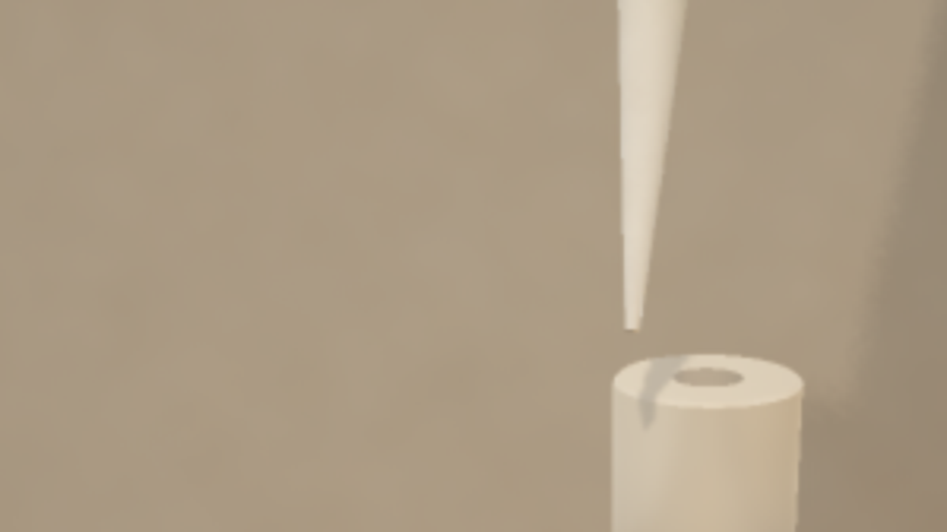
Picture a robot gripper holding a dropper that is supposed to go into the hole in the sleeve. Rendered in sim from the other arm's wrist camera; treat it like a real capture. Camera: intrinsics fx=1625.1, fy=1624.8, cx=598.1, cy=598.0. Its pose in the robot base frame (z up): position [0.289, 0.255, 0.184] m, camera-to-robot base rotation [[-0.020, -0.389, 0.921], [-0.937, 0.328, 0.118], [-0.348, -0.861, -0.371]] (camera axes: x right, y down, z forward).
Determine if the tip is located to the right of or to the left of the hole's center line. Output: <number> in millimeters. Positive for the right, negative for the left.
-7
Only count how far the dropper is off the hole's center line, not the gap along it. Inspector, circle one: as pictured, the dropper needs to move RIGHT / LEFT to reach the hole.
Right
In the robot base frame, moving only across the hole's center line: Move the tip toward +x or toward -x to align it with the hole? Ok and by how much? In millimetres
15 mm +x
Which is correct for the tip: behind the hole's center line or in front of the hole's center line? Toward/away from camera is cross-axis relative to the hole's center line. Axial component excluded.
in front
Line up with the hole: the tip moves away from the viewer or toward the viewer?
away
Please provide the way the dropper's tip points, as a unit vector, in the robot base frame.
[-0.34, 0.39, -0.86]
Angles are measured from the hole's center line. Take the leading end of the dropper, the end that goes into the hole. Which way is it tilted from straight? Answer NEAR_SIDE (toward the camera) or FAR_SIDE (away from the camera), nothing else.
NEAR_SIDE
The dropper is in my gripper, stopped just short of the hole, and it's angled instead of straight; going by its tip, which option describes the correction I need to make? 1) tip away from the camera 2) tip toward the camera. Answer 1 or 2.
1
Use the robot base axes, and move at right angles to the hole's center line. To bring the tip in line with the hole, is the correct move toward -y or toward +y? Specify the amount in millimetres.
7 mm -y
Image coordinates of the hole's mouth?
[708, 377]
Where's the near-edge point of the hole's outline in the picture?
[708, 387]
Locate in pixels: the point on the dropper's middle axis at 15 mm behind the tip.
[643, 151]
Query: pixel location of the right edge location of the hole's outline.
[744, 377]
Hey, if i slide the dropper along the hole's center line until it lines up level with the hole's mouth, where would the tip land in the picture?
[631, 422]
